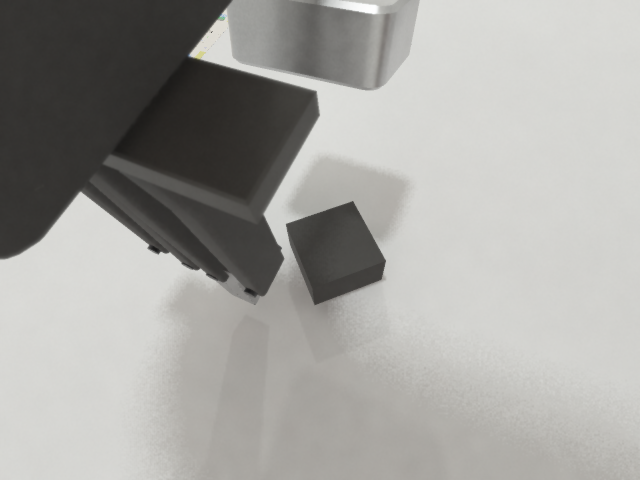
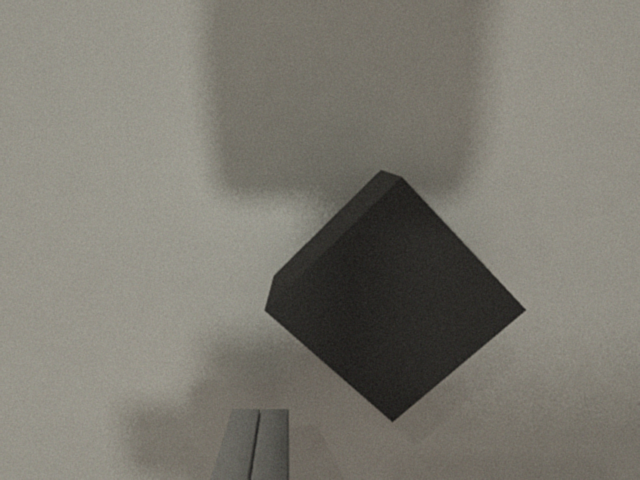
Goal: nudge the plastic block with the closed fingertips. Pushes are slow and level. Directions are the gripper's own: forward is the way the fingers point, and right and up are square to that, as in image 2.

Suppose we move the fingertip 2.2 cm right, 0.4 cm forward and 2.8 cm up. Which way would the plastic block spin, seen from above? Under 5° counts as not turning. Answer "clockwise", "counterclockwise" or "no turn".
no turn

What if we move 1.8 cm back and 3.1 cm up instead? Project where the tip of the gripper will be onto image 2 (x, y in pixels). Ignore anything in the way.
(242, 380)

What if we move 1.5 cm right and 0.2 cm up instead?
(323, 421)

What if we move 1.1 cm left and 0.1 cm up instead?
(214, 425)
